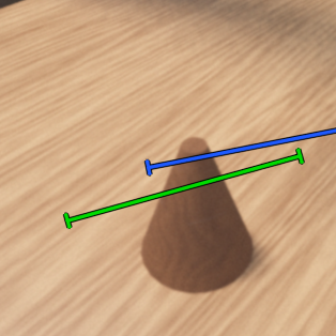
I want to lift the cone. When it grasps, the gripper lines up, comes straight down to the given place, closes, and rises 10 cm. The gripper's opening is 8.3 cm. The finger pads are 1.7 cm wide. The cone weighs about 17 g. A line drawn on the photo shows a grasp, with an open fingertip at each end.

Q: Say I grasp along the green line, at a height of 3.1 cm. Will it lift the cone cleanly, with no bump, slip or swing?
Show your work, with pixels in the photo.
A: Open fingertips: [67, 220] and [300, 156]
Way in: clear.
The fingers overlap it by 1.8 cm from their tips.
Width at the pads: 1.9 cm
Once gripped, the pads press on it about 20° from head-on.
Weight: about 17 g
Center of mass: [196, 219], 0.0 cm horizontally from the middle of where it's gripped
The pads can hold that.
Answer: Yes
